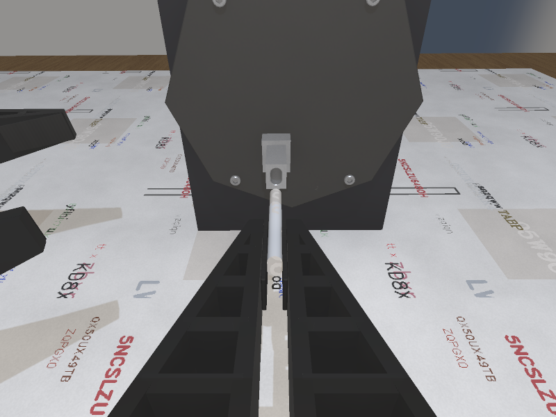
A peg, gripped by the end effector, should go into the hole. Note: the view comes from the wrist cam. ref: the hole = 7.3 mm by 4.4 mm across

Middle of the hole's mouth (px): (276, 176)
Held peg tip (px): (275, 197)
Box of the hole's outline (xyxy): [270, 168, 281, 184]
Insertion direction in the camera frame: [0.00, -0.58, 0.82]
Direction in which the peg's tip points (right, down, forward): [0.00, -0.51, 0.86]
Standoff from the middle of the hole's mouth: 10 mm
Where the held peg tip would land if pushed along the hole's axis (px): (275, 183)
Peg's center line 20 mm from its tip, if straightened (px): (275, 231)
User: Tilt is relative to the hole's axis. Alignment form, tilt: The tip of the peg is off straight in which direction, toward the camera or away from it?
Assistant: The tip is off straight by 4.6° away from the camera.
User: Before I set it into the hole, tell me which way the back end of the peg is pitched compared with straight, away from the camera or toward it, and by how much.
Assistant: Toward the camera by 4.6°
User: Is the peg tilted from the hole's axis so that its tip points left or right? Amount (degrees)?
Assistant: 0.1° right
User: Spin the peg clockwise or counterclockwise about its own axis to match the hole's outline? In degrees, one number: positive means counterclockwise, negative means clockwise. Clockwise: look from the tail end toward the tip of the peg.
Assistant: +0.3
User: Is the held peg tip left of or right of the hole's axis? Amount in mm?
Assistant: 0 mm
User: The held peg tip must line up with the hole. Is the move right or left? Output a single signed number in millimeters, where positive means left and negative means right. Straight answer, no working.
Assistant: 0
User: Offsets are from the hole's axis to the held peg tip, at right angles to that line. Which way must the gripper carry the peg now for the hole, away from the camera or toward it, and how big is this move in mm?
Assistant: Toward the camera, 3 mm.
